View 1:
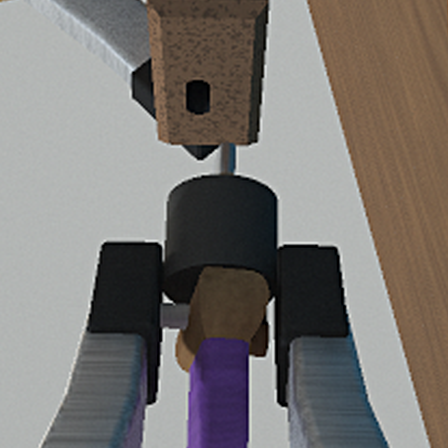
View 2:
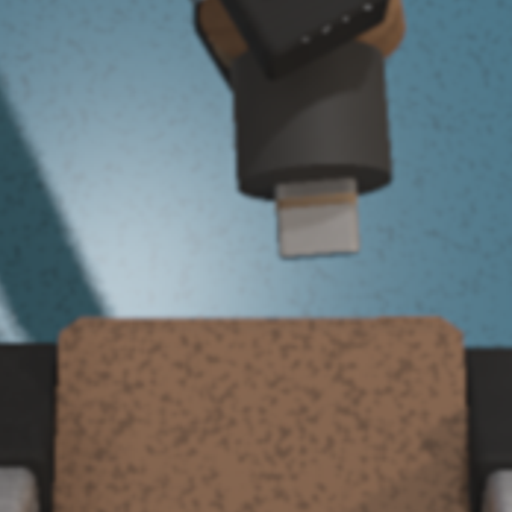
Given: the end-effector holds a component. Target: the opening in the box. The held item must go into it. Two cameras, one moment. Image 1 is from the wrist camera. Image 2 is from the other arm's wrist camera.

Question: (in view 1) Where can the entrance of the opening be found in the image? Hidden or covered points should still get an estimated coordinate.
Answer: (198, 97)

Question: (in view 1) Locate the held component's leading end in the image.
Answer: (223, 156)

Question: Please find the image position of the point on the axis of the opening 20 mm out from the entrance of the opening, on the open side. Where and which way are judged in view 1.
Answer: (193, 227)

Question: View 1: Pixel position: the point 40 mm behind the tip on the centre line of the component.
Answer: (216, 438)

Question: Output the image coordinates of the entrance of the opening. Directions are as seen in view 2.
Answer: (290, 325)

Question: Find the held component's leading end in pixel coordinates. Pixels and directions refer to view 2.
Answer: (319, 255)

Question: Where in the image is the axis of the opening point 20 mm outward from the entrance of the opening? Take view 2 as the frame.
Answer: (288, 126)

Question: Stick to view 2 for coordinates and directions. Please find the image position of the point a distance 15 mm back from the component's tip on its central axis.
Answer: (310, 112)

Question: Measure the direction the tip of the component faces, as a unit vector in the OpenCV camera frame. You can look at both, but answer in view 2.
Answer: [0.06, 0.97, -0.23]

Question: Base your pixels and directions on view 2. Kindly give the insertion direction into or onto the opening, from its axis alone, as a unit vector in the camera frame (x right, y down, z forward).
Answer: [0.01, 0.97, -0.23]

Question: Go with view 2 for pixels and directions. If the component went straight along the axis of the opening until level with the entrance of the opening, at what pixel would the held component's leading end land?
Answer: (320, 331)

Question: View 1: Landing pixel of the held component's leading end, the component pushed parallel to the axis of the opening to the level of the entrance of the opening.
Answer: (224, 109)

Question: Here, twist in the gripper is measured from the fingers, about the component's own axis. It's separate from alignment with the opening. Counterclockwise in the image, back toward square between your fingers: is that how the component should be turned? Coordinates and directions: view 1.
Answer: Yes

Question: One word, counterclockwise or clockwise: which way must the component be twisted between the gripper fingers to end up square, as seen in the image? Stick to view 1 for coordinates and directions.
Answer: counterclockwise

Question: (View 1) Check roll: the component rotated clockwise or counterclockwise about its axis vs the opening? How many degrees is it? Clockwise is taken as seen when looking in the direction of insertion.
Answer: Clockwise, 10 degrees

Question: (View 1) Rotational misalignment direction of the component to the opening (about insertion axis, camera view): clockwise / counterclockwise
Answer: clockwise

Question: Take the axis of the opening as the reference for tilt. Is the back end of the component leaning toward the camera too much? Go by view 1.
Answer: Yes

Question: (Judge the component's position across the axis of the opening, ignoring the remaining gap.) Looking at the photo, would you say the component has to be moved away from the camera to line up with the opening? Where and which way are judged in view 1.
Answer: No

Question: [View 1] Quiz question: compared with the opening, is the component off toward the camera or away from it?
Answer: Away from it

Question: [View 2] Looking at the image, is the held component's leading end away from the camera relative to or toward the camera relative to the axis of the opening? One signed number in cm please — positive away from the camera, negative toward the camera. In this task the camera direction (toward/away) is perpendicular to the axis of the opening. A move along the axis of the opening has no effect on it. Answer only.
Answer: 0.39

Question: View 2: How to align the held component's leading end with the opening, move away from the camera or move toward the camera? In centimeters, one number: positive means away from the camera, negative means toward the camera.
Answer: -0.39
